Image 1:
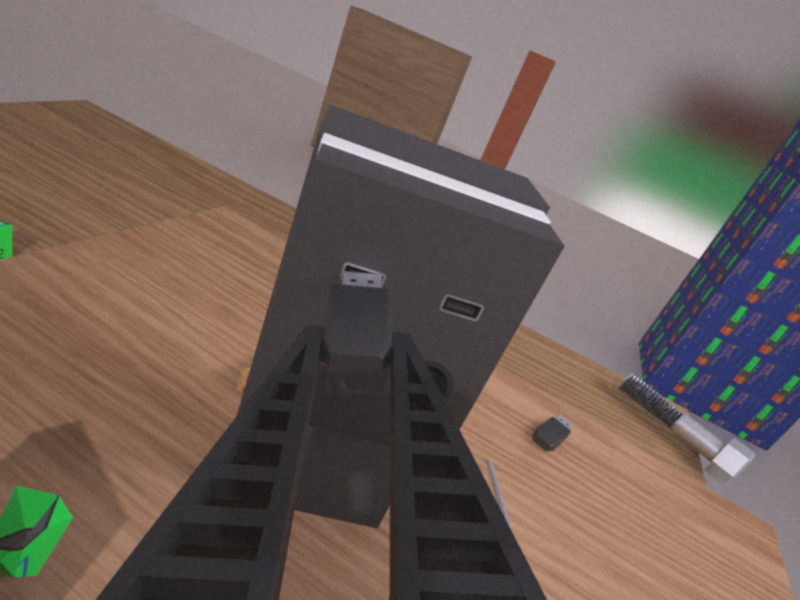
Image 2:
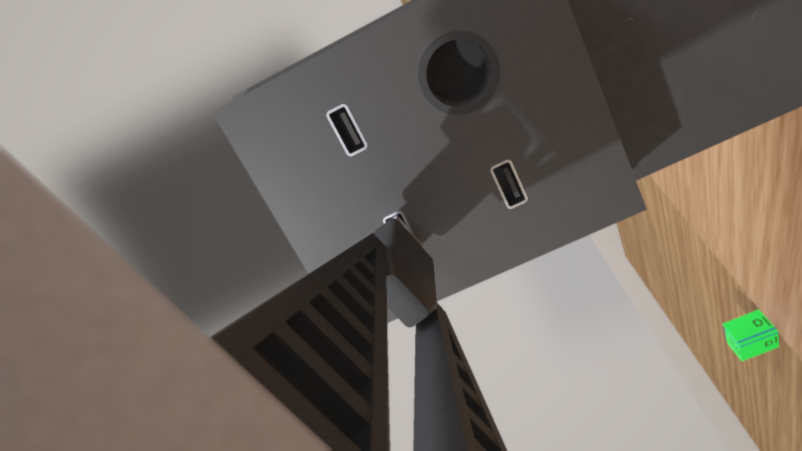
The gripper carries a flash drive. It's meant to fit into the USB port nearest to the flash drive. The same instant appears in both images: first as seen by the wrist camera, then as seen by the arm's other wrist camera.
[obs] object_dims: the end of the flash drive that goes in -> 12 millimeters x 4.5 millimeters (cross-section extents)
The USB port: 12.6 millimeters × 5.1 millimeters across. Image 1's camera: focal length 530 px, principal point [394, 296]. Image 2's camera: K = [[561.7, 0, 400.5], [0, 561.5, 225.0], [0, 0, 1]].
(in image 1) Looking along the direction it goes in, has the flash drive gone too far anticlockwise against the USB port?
Yes
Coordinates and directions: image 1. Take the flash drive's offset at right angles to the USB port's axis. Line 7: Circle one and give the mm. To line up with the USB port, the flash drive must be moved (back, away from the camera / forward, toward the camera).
Forward, toward the camera, 0.7 mm
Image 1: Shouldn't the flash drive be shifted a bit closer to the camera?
Yes
